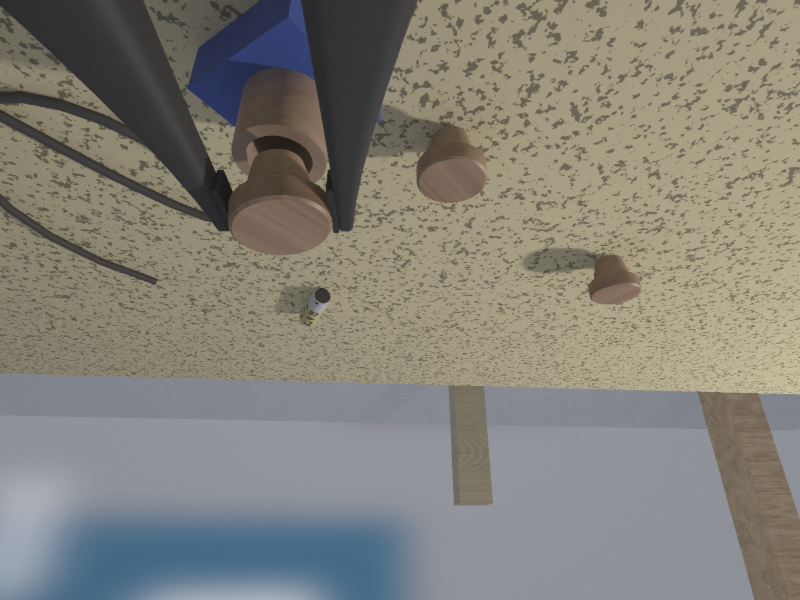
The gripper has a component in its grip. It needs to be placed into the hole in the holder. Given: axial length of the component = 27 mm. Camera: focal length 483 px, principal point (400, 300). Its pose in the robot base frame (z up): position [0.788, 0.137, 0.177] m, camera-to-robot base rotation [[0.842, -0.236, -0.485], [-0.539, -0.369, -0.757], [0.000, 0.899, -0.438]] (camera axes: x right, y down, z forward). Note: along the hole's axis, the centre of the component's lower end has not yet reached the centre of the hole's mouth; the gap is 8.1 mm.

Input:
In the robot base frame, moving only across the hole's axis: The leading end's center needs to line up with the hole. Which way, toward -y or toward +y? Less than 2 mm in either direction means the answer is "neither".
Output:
-y

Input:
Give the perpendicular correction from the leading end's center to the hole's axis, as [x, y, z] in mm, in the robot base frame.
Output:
[-4.2, -3.4, 0.0]

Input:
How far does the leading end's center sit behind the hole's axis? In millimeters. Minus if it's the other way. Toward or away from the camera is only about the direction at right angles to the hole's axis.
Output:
-5.4

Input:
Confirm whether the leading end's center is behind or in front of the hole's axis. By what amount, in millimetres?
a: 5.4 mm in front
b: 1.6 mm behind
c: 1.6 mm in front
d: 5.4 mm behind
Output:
a

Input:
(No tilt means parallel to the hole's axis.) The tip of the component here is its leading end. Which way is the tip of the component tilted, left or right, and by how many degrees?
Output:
Left, 8.2 degrees

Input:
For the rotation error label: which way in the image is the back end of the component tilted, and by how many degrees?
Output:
Right, 8.2°

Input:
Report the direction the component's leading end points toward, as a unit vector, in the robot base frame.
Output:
[-0.13, 0.08, -0.99]
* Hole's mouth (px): (279, 159)
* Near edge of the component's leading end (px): (281, 148)
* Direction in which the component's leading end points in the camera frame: [-0.15, -0.89, 0.43]
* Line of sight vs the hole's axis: 49.2°
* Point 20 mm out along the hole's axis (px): (273, 203)
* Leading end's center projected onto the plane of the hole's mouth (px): (281, 149)
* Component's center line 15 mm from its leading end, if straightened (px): (273, 201)
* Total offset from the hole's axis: 5.4 mm
